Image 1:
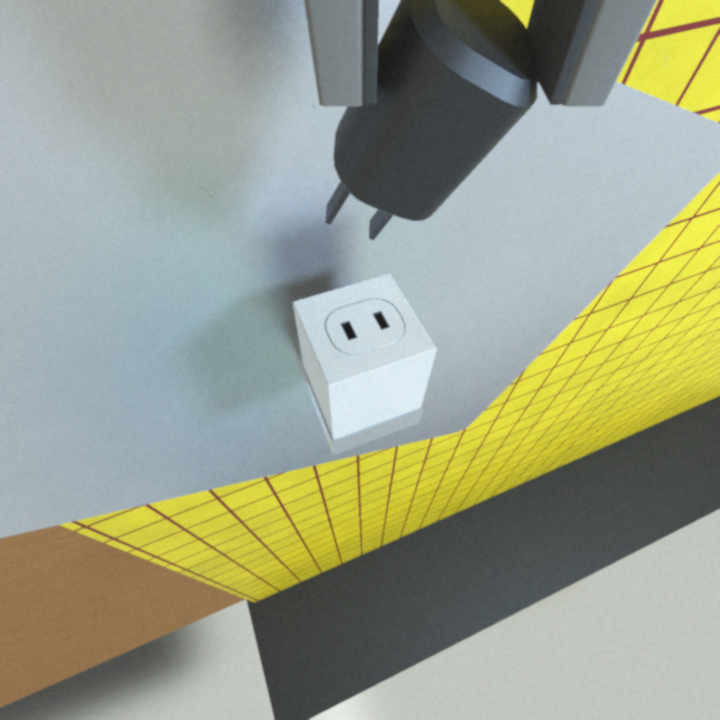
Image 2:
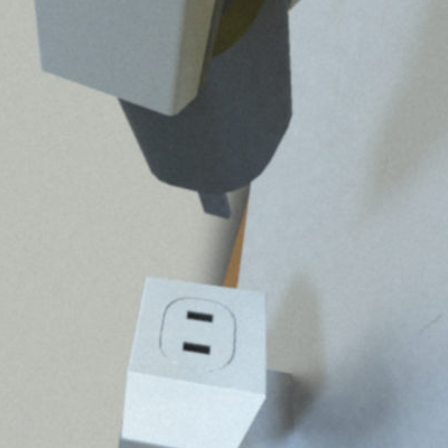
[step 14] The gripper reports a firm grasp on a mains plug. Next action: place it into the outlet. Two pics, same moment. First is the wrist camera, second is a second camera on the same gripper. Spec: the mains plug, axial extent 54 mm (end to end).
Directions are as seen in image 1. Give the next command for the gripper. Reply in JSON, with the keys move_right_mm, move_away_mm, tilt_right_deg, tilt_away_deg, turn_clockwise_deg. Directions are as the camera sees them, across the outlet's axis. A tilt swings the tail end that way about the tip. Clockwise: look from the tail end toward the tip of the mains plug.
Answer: {"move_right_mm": 5.1, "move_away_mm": 3.0, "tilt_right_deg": -26, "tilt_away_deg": 10, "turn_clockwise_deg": -22}
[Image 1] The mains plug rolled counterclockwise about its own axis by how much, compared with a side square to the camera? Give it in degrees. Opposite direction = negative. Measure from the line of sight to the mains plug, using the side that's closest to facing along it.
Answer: 23
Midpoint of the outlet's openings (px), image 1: (365, 325)
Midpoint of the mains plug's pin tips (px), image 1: (349, 223)
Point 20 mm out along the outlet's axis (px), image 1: (366, 287)
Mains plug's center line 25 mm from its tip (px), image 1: (397, 154)
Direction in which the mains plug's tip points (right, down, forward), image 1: [-0.44, 0.36, 0.82]
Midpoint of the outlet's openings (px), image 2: (198, 332)
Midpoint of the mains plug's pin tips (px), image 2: (230, 191)
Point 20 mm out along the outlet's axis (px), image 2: (210, 288)
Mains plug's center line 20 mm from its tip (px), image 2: (216, 136)
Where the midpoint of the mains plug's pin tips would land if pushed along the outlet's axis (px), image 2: (197, 317)
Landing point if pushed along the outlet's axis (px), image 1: (350, 331)
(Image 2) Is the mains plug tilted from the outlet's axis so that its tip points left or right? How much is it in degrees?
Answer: 16° right
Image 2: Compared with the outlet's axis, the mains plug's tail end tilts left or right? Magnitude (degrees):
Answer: 16° left
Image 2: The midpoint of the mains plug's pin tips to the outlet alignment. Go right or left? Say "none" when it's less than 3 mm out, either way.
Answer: none
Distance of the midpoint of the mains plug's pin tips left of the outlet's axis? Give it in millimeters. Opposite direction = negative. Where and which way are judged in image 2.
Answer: 1.4
